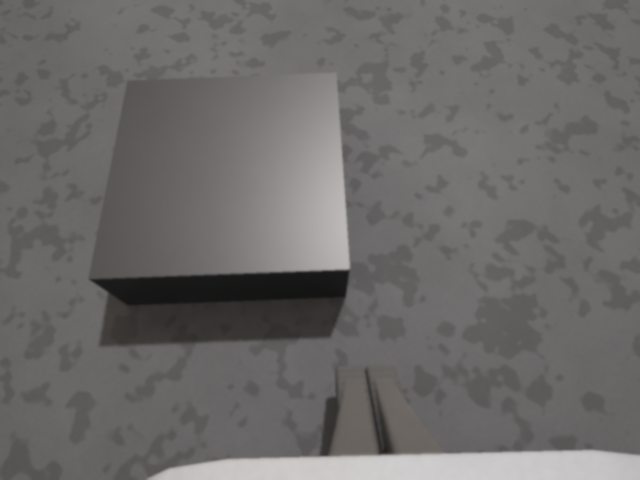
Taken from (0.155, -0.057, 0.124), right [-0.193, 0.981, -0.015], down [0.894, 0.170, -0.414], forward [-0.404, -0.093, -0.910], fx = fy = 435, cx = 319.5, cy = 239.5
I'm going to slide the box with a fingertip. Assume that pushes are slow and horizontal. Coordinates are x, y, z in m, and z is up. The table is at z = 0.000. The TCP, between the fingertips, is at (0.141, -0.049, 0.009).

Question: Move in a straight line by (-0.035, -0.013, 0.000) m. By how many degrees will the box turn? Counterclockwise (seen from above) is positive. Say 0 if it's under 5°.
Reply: 11
